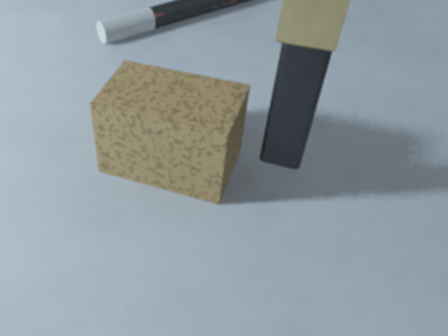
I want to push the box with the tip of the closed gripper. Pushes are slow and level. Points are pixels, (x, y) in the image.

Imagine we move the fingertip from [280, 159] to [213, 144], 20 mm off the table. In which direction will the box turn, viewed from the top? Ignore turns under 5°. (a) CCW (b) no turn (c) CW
b
